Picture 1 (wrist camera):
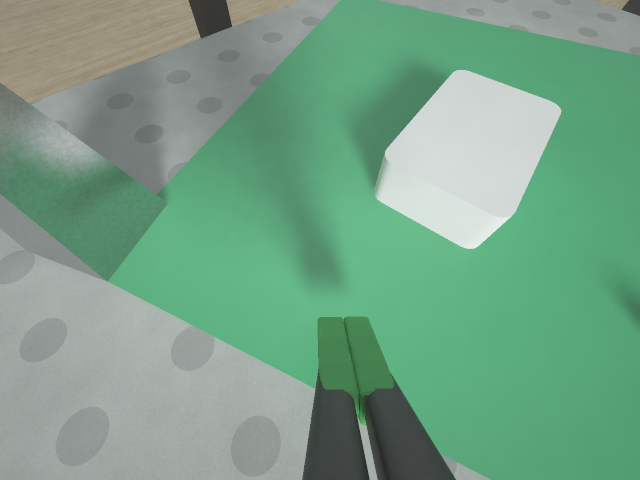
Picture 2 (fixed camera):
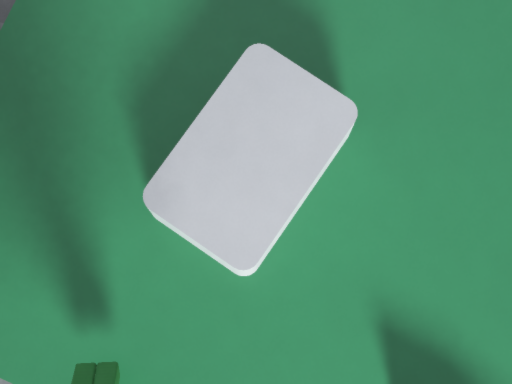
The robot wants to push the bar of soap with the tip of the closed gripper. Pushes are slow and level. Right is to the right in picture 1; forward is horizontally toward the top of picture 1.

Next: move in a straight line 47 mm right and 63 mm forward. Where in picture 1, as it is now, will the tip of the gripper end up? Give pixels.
(437, 189)

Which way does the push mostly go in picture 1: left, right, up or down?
up

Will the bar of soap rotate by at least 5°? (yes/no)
no

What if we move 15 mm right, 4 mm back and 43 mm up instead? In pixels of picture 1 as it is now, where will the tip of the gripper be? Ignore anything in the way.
(433, 306)

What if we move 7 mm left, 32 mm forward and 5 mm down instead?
(323, 253)
